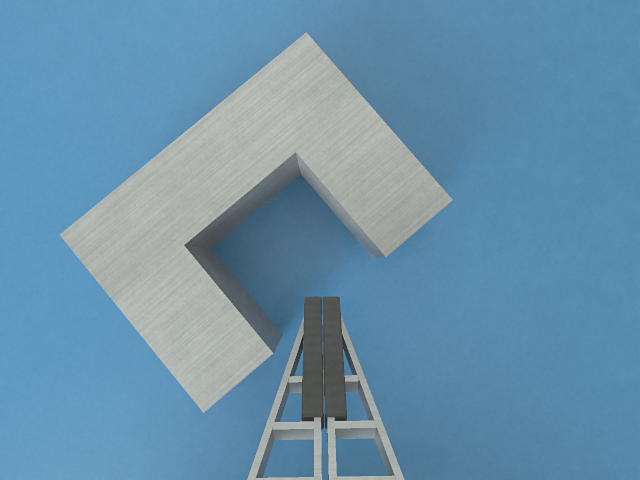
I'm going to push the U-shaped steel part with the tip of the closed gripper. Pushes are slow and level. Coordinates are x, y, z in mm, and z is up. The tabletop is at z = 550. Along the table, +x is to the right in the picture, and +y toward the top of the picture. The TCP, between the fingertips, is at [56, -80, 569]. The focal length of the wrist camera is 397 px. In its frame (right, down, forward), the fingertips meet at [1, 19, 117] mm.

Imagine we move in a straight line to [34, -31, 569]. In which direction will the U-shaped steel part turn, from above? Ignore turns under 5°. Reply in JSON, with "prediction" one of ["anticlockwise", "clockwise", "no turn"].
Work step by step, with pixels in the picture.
The push goes from [322, 304] to [246, 139].
In the picture, it goes mostly up.
The center of mass is at [253, 211]. Projected to the push's height, it's at [250, 208].
The push's line passes right of the center of mass.
Pushing up, right of the center of mass, turns it counterclockwise.
Answer: {"prediction": "anticlockwise"}
